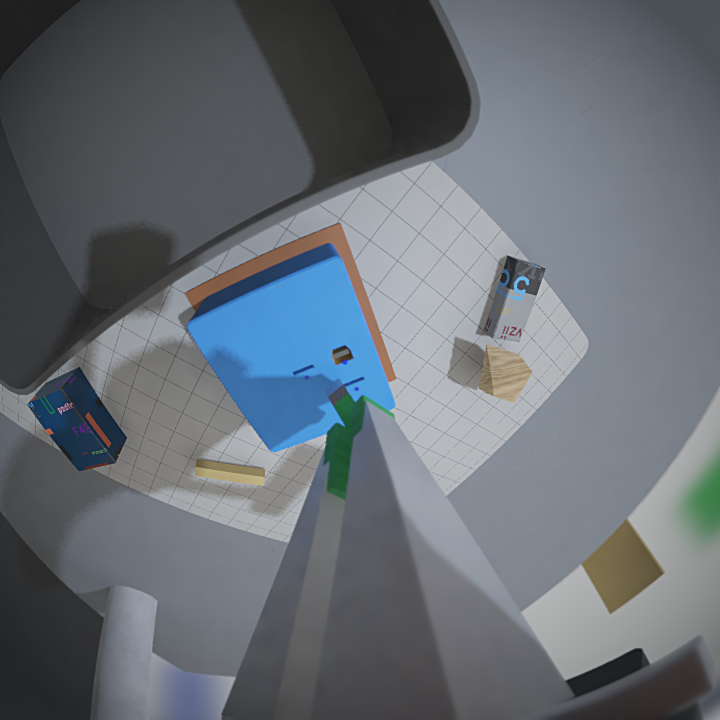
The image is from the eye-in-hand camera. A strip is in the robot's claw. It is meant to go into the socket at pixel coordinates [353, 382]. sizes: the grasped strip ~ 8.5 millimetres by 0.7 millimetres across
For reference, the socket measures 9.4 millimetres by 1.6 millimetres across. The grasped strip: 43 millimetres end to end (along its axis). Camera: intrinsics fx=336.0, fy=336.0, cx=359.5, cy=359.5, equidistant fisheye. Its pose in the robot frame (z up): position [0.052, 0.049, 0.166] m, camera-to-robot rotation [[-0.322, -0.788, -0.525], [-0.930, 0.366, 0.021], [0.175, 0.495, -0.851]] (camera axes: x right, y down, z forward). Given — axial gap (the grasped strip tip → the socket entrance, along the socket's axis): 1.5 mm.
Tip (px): (332, 385)
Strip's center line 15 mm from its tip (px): (345, 406)
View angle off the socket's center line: 35 degrees
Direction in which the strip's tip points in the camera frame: [-0.41, -0.50, 0.76]
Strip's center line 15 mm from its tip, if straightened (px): (336, 407)
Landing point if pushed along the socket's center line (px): (331, 383)
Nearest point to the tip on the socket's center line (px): (354, 384)
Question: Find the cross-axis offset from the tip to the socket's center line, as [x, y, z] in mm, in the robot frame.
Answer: [-3.4, -8.9, 0.0]
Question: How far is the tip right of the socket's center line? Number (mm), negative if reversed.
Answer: -9
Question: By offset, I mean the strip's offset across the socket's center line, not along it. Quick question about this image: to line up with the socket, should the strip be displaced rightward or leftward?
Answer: It should be displaced rightward.
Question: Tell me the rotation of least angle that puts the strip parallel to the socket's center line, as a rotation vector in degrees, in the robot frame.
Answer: [-13, 7, 0]
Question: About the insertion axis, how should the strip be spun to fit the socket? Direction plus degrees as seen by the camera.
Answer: CW 15°
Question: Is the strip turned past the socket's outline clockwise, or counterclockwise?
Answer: counterclockwise
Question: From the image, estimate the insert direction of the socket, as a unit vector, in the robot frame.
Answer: [0.00, 0.00, -1.00]
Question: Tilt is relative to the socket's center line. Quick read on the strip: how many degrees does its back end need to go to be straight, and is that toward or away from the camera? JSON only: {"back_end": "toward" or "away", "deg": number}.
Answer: {"back_end": "toward", "deg": 5}
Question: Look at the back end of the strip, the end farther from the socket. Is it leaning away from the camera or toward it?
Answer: Away
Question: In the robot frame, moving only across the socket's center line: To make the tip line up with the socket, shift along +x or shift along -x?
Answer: -x
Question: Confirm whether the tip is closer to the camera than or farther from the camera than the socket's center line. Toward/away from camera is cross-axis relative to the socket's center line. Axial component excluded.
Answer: Closer
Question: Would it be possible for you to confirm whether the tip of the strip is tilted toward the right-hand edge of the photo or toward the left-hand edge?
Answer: It is tilted toward the left-hand edge.
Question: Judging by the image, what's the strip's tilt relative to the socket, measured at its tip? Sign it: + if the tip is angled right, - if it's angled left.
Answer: -14°
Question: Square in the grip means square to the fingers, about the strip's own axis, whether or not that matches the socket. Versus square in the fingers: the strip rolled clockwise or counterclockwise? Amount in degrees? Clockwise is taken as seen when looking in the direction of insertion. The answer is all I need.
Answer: Clockwise, 20 degrees
